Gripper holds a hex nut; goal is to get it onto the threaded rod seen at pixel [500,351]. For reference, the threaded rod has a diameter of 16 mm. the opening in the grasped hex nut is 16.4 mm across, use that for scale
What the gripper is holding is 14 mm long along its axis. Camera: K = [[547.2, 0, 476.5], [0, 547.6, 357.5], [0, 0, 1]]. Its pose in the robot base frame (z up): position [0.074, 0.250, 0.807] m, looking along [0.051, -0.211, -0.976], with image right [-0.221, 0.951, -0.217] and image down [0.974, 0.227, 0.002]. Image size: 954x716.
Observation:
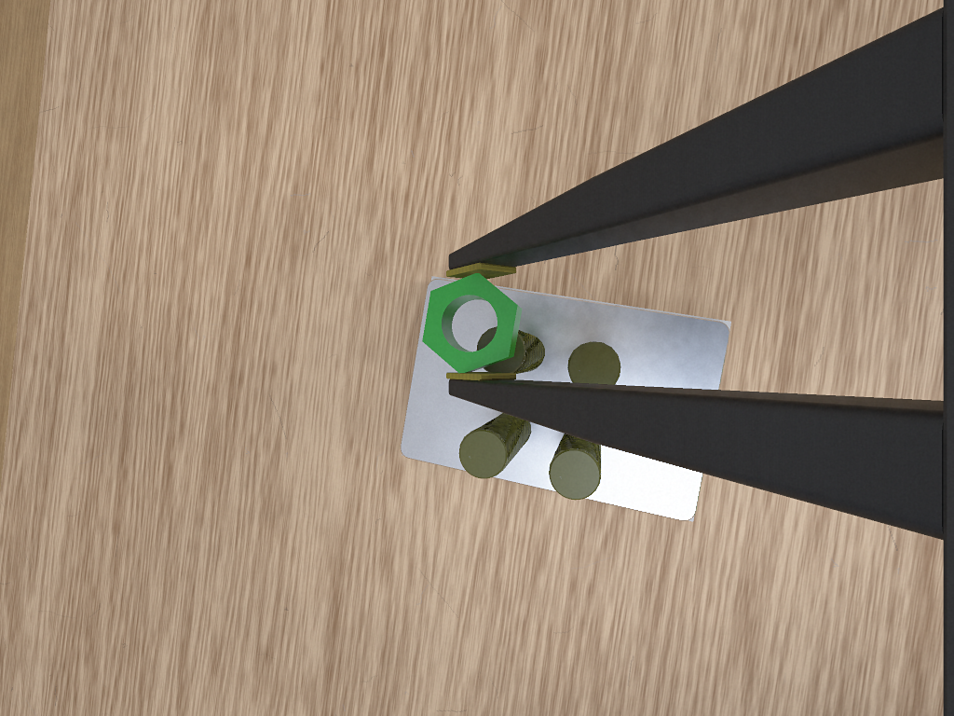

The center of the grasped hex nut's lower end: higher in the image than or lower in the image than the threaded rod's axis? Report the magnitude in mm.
7.8 mm higher
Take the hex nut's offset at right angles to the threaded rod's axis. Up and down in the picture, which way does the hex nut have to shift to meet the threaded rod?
Down
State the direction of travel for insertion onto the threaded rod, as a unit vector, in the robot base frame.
[0.00, 0.00, -1.00]
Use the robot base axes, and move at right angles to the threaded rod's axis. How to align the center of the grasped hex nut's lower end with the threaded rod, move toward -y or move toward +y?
+y
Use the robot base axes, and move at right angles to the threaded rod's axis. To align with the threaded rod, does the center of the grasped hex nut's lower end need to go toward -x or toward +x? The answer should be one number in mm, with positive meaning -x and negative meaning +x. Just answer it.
-6.0
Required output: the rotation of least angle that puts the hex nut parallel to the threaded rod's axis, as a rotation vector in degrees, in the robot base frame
[2, 0, 0]
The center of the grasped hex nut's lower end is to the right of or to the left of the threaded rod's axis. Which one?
left
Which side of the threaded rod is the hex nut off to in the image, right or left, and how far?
Left, 7.1 mm
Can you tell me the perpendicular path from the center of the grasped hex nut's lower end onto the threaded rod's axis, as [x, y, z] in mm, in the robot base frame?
[6.0, 8.7, 0.0]
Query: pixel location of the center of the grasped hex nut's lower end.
(477, 325)
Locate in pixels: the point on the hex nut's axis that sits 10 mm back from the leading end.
(471, 324)
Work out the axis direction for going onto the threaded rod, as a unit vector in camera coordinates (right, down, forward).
[0.22, 0.00, 0.98]
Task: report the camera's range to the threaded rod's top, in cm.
16.9 cm
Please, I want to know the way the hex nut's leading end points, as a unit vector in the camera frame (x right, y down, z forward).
[0.18, 0.00, 0.98]
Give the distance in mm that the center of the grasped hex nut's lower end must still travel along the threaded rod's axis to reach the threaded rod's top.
Can't tell exactly when looking along the axis: probably 0 to 7 mm. A look from the side would help.
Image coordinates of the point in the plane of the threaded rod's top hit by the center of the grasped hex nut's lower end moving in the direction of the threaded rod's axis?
(478, 326)
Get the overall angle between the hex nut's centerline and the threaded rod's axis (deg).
2.3
